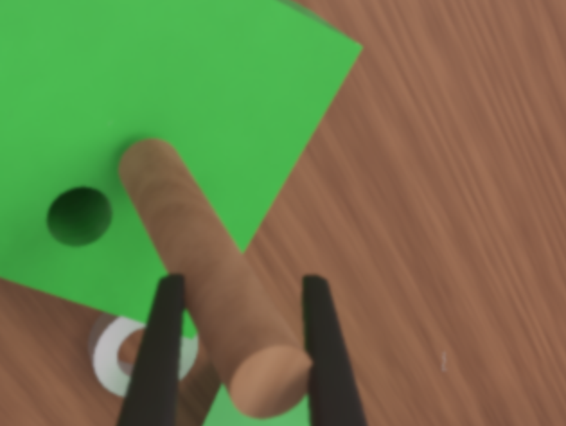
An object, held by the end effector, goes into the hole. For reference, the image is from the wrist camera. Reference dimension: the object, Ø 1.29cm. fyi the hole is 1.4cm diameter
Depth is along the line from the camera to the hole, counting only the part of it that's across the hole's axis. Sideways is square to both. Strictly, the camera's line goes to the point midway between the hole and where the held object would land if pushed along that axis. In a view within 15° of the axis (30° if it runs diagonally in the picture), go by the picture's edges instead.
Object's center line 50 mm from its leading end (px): [221, 293]
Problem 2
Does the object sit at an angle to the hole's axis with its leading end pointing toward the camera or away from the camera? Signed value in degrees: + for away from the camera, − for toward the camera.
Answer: -0.4
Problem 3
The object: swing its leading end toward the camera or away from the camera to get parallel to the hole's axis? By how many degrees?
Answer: Away, 0.4 degrees
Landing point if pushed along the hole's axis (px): [143, 158]
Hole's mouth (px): [79, 217]
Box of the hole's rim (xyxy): [46, 186, 112, 246]
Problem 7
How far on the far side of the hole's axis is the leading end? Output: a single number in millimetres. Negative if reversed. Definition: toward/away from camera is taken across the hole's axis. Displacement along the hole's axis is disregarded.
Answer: -4.7
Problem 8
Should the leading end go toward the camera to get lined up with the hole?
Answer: No
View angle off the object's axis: 28.6 degrees
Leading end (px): [149, 167]
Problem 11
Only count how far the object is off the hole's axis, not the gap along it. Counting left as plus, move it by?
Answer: 17.5 mm
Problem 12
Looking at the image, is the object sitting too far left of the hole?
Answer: No
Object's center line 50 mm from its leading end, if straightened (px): [230, 286]
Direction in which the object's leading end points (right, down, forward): [-0.32, -0.43, 0.84]
